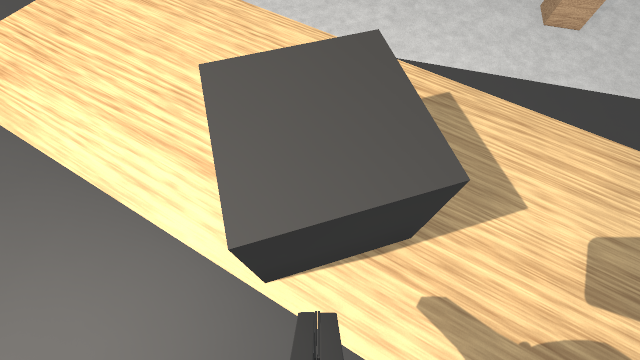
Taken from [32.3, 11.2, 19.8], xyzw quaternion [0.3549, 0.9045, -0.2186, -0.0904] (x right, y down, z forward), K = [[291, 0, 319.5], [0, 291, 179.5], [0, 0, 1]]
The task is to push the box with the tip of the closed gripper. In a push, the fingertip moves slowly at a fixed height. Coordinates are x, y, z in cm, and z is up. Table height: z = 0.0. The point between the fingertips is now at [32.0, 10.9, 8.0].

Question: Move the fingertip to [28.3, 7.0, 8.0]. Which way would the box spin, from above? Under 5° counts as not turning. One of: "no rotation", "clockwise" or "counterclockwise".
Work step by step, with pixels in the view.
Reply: The push goes from [317, 318] to [318, 187].
In the view, it goes mostly up.
The center of mass is at [318, 162]. Projected to the push's height, it's at [319, 126].
The push's line passes through the center of mass.
Pushing up, through the center of mass, slides it with almost no turn.
Answer: no rotation

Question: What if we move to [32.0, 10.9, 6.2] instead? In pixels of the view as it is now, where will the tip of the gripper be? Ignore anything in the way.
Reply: [317, 319]

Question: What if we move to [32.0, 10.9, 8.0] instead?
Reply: [317, 318]

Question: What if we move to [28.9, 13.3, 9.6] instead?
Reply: [436, 303]
